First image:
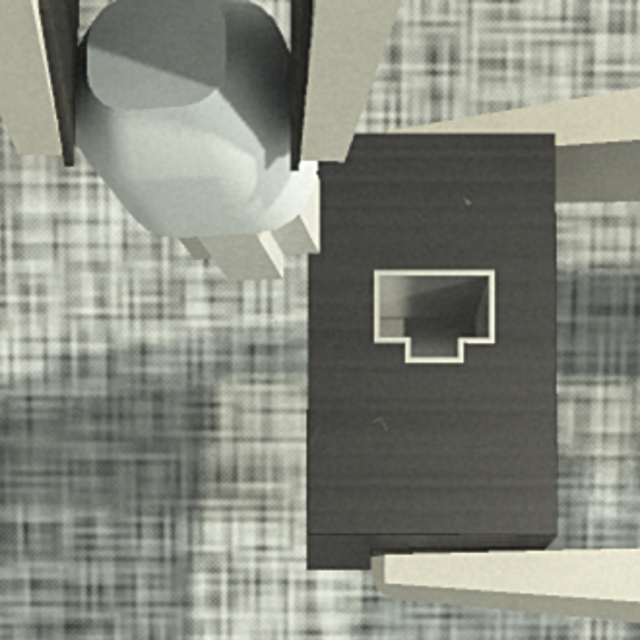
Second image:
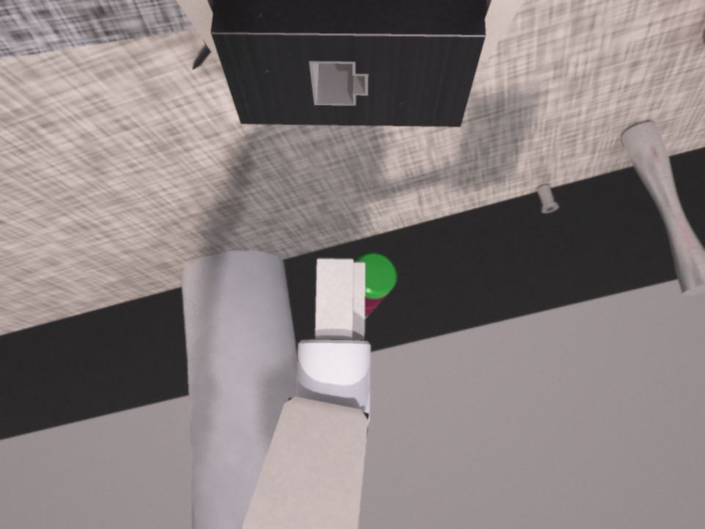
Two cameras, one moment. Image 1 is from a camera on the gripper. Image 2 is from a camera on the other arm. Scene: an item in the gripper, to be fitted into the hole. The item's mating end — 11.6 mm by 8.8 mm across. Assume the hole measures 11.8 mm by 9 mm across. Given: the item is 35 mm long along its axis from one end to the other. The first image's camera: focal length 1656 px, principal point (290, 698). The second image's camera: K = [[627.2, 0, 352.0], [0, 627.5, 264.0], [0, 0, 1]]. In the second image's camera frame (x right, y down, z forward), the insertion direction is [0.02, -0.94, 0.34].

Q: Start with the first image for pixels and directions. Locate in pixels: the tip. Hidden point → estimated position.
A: (257, 221)

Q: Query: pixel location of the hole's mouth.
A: (434, 306)

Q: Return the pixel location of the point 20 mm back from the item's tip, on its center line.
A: (205, 135)

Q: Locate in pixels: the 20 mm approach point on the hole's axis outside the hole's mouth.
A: (449, 243)

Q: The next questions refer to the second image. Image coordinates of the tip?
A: (336, 263)

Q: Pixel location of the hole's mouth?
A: (333, 84)

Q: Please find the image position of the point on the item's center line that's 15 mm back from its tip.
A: (335, 342)

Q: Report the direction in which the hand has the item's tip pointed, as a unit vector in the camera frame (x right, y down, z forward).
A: [0.01, -0.99, 0.17]

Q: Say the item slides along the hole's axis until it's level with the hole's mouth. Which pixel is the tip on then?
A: (340, 137)

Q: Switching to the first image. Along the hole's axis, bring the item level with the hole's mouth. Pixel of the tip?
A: (265, 312)

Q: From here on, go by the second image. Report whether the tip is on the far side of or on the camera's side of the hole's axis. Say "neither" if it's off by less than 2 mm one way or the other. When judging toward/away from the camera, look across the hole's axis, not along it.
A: far side

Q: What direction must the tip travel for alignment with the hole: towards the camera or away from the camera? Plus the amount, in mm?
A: 18.1 mm towards

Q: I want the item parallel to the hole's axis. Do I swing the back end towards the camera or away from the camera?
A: towards

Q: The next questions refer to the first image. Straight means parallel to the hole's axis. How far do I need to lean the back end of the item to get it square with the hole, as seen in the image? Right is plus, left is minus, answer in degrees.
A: 10°

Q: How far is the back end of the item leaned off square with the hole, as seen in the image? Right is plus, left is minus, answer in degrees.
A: -10°
